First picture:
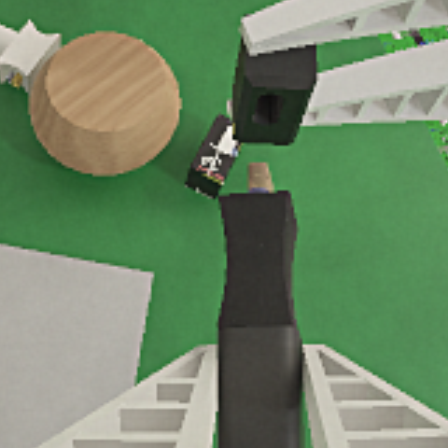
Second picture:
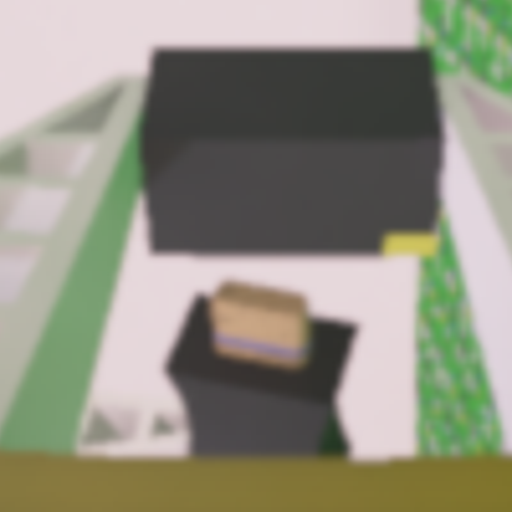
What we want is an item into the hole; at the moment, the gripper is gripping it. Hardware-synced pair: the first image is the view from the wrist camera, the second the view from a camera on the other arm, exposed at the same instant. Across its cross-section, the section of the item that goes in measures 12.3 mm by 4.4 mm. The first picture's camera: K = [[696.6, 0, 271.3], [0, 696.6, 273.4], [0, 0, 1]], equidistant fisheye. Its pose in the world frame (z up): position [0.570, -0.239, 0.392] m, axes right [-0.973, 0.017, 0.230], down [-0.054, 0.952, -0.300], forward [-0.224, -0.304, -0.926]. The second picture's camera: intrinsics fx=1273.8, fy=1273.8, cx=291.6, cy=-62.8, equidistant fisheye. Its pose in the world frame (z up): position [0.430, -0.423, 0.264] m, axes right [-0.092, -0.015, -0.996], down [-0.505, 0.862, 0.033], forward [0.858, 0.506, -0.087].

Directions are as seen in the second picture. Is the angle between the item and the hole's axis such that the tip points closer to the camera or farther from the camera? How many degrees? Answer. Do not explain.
0 degrees
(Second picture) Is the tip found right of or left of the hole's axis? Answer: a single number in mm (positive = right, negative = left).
0.1
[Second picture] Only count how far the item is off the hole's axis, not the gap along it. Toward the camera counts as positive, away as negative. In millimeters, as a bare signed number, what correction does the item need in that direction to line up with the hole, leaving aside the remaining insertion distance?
2.1
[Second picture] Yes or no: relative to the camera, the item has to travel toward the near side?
Yes
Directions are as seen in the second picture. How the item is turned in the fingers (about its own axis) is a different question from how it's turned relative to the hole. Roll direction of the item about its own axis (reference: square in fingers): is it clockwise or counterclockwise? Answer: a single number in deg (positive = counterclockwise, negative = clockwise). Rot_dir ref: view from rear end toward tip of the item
7
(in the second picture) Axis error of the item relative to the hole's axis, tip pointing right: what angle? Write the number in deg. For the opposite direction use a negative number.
0
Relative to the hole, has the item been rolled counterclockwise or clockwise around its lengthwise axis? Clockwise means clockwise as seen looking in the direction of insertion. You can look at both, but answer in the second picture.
Counterclockwise
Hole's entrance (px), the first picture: (268, 109)
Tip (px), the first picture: (260, 173)
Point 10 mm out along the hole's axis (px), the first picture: (269, 147)
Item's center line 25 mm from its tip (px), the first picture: (261, 281)
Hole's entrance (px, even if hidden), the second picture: (258, 212)
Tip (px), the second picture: (261, 297)
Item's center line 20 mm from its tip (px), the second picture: (263, 397)
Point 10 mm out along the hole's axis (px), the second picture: (259, 272)
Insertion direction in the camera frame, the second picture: [0.00, -0.86, -0.51]
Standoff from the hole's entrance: 16.5 mm
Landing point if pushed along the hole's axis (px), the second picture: (259, 200)
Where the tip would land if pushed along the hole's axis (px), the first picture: (259, 109)
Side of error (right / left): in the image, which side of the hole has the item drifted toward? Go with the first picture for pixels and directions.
Left
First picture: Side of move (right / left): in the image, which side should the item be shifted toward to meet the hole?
Right
